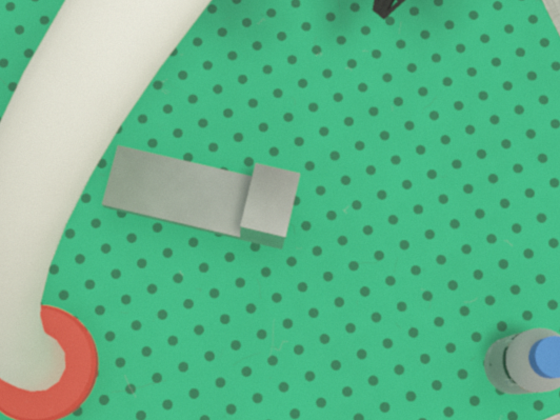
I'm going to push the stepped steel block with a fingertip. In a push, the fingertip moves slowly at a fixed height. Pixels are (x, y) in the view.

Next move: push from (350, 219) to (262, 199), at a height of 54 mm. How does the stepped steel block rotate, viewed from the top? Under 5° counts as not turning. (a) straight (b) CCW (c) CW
a
